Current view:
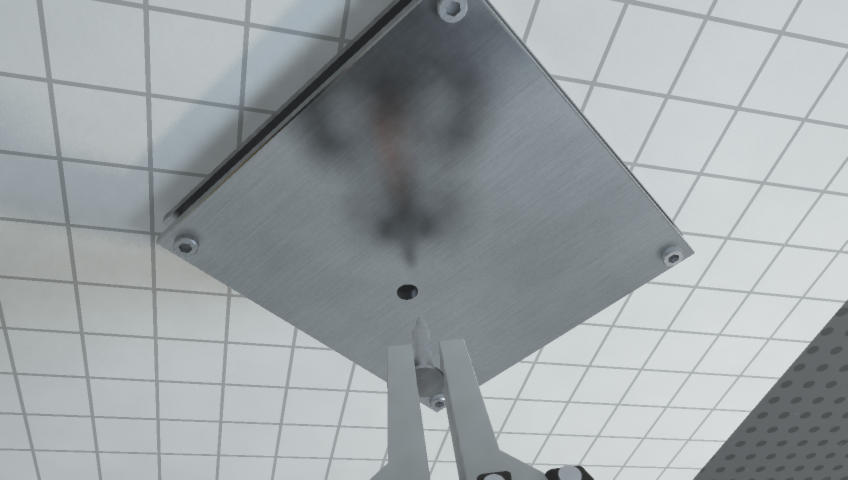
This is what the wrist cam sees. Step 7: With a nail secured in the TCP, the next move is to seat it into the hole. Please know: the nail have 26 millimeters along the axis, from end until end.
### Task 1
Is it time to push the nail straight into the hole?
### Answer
Not yet. Tilt the nail's back end 3° right and 7° away from the camera, pivoting on its tip. Shift the nail 3 mm left. Then slide it straight in.

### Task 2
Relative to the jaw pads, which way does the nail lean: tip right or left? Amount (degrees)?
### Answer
4° right
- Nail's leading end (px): (420, 315)
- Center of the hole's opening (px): (407, 292)
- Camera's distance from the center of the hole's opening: 19.6 cm
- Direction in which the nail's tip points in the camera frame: [-0.05, -0.55, 0.83]
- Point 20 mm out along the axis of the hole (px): (414, 343)
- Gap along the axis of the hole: 10 mm
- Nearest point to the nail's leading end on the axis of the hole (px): (410, 316)
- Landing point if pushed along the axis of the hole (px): (416, 291)
